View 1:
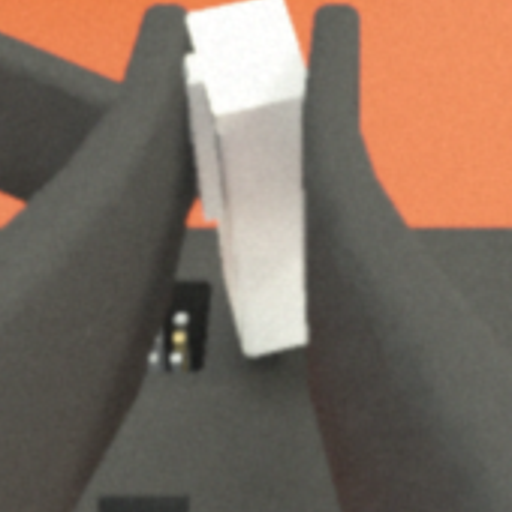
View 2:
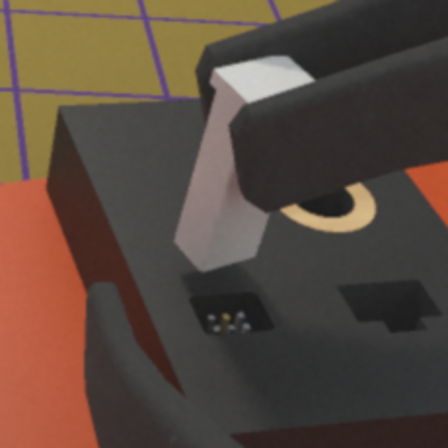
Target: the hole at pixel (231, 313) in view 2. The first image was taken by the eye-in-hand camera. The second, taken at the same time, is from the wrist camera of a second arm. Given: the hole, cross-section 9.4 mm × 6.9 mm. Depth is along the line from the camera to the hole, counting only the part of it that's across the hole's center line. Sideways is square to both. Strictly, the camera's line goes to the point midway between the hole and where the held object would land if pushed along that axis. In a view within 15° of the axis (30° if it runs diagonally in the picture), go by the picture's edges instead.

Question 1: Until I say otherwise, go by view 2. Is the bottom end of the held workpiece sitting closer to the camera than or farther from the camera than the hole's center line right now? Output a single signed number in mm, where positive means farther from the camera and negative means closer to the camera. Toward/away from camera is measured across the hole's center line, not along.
7.8
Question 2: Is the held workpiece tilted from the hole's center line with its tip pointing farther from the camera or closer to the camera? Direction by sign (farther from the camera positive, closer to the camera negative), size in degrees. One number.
1
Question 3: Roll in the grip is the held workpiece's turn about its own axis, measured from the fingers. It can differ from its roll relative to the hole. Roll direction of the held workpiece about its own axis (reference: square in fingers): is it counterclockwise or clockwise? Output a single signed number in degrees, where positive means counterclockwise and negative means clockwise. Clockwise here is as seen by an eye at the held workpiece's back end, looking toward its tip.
15
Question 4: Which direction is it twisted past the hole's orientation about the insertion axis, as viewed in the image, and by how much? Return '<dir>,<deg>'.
counterclockwise,15
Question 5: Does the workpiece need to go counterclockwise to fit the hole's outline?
No
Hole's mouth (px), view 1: (165, 325)
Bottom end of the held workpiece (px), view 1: (274, 305)
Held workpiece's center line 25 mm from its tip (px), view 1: (250, 78)
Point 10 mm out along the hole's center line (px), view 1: (156, 239)
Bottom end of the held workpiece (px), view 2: (214, 249)
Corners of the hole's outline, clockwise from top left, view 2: (186, 296), (256, 291), (276, 329), (205, 335)
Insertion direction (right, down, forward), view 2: [-0.07, 0.81, 0.58]
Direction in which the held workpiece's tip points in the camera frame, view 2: [-0.10, 0.79, 0.60]
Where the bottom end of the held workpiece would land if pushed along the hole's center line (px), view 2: (210, 265)
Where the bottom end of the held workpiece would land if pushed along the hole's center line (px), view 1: (275, 329)
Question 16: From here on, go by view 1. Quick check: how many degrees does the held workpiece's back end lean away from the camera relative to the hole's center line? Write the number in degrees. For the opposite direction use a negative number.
-1
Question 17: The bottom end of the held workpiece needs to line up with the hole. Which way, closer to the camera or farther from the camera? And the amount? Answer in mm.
Farther, 1.6 mm
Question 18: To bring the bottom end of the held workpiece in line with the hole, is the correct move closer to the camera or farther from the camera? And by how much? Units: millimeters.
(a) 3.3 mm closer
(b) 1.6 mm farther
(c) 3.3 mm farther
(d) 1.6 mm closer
b
